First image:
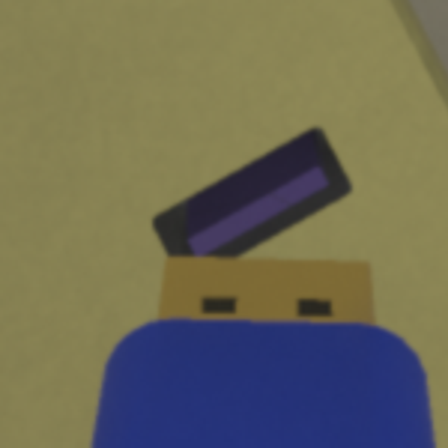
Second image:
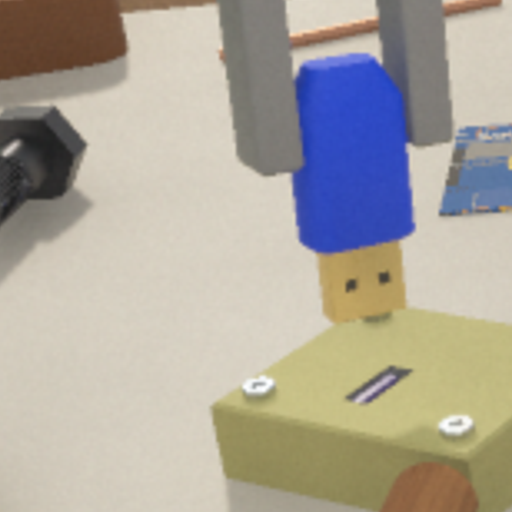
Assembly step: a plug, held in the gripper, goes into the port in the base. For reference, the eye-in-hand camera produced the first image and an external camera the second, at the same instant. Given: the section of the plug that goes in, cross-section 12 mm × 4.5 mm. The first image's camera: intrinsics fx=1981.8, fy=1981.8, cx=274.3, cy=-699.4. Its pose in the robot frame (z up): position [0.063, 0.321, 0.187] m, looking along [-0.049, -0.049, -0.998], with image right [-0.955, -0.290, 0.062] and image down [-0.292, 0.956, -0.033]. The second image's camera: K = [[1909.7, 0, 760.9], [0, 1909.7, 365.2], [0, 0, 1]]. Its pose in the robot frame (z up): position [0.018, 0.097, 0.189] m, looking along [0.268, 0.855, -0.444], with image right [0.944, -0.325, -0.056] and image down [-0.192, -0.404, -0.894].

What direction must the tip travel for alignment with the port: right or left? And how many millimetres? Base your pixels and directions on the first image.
0 mm
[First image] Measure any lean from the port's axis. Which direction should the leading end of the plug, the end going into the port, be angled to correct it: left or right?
left
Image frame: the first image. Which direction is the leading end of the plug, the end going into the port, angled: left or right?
right
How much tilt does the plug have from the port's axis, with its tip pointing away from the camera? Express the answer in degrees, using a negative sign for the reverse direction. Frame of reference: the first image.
-1
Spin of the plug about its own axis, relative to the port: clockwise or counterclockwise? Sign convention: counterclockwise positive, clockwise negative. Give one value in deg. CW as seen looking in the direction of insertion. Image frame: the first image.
-29
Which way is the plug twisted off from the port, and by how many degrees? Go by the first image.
Clockwise, 29°
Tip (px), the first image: [267, 295]
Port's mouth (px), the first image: [252, 205]
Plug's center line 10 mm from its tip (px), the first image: [265, 390]
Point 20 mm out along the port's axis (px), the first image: [270, 360]
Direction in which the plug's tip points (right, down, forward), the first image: [0.01, 0.00, 1.00]
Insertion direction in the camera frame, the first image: [-0.06, 0.03, 1.00]
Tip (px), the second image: [365, 312]
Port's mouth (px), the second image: [378, 384]
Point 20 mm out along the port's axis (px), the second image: [359, 267]
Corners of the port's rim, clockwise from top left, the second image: [341, 399], [389, 365], [415, 370], [367, 404]
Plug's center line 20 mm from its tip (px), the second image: [352, 187]
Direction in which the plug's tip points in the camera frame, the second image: [0.02, 0.92, 0.38]
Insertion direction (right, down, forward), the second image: [0.06, 0.89, 0.44]
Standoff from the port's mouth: 12 mm
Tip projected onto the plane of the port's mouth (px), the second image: [377, 385]
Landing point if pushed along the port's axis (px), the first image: [255, 204]
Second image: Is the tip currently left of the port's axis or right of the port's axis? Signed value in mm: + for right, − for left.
0
